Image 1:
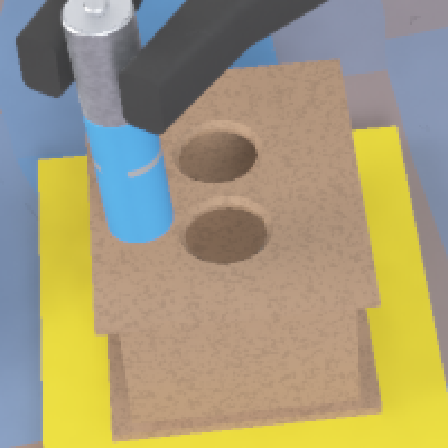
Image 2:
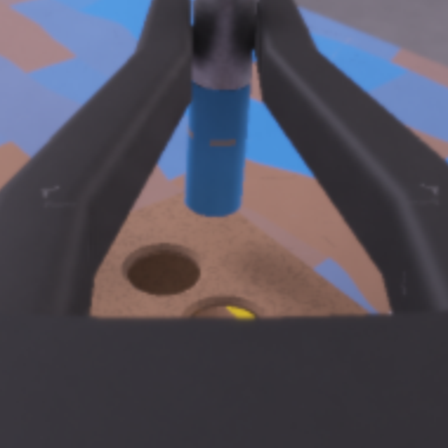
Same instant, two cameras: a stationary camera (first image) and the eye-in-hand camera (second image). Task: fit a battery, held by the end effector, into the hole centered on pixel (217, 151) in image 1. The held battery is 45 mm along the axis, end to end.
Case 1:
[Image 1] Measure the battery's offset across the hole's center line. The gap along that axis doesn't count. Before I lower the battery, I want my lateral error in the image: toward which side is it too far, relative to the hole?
The left.
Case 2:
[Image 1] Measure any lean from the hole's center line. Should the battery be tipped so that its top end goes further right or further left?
right
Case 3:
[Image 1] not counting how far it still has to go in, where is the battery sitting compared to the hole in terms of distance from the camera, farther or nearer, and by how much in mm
nearer, 21.3 mm
